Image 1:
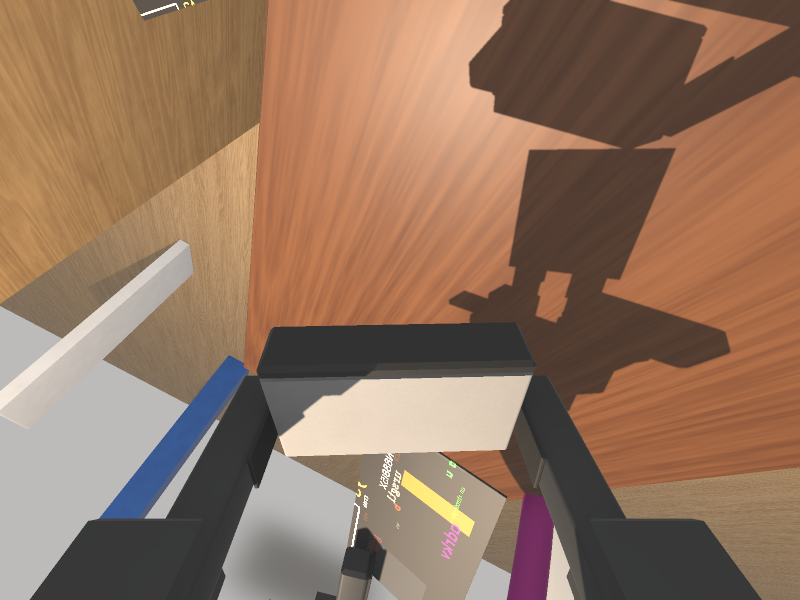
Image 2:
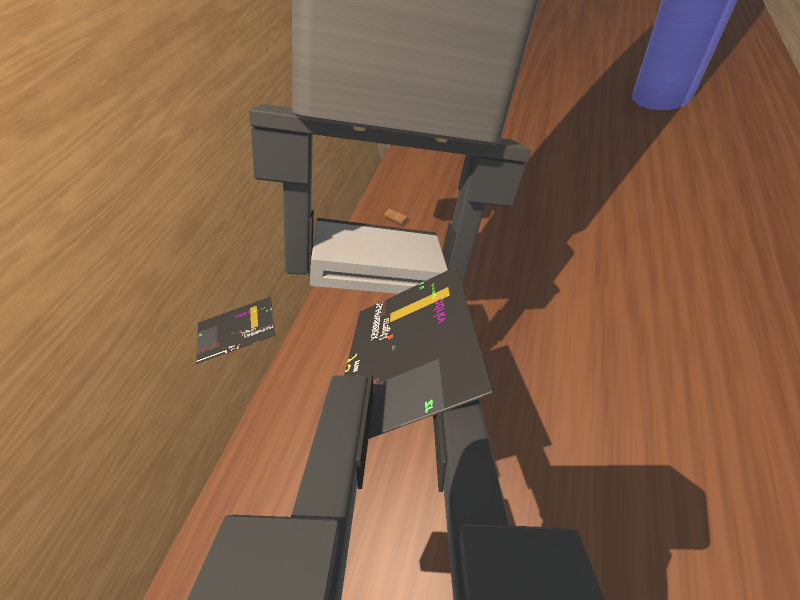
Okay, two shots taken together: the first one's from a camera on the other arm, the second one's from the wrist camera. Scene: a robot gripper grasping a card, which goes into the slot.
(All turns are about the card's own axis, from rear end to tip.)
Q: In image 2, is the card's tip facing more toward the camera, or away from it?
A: away

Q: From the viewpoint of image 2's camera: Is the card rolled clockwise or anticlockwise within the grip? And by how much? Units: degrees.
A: anticlockwise, 29°

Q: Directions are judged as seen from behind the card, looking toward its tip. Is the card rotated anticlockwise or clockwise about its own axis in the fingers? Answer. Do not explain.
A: anticlockwise

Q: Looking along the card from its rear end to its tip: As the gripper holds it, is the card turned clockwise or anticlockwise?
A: anticlockwise
